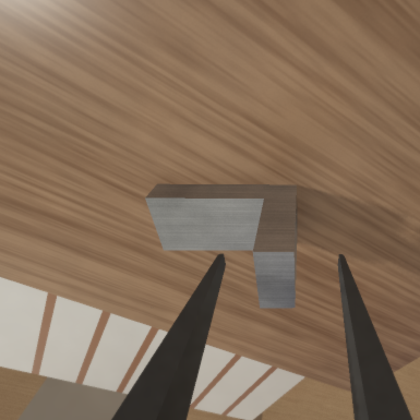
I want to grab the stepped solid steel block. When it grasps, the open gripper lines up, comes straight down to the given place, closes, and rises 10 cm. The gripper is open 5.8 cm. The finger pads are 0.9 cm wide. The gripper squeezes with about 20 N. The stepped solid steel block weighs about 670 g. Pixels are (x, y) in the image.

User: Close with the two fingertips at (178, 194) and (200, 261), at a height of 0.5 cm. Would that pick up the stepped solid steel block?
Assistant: No
